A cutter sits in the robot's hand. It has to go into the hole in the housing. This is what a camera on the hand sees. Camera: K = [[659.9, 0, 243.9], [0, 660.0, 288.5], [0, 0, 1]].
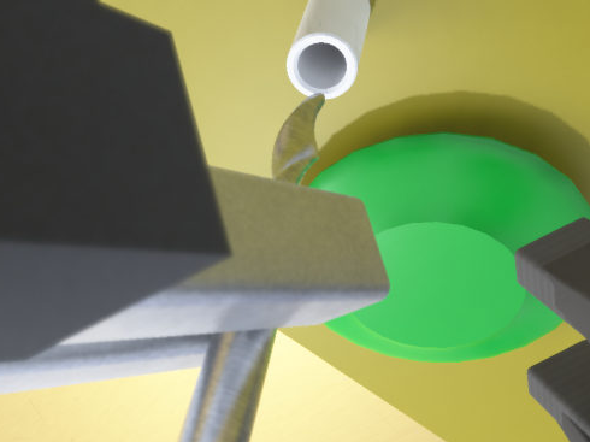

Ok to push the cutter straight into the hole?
Yes. It's lined up and straight, so slide it straight in.
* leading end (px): (309, 107)
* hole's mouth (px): (321, 68)
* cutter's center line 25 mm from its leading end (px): (283, 196)
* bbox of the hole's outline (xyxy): [296, 44, 346, 90]
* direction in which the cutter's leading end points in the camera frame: [0.22, -0.72, 0.66]
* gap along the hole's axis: 0.0147 m
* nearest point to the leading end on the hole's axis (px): (309, 108)
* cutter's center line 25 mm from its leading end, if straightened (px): (283, 193)
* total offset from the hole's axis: 0.0001 m
